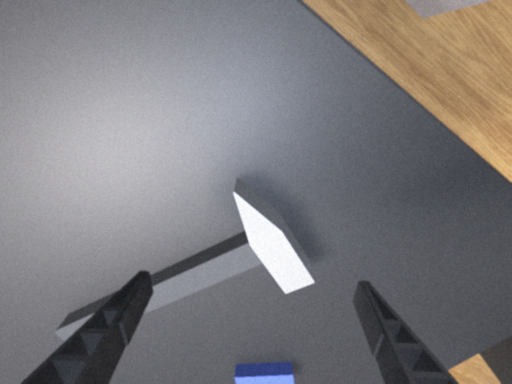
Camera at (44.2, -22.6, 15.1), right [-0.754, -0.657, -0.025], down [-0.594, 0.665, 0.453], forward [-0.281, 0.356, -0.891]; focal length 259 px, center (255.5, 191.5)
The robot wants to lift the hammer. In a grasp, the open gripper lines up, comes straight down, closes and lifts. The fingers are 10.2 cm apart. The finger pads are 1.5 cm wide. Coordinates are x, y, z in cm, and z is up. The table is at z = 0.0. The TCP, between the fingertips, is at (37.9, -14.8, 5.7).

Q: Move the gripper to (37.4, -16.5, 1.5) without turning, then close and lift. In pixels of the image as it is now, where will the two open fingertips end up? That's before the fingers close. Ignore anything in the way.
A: (199, 219) and (361, 226)

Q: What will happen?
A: It's held firmly, and lifts cleanly.
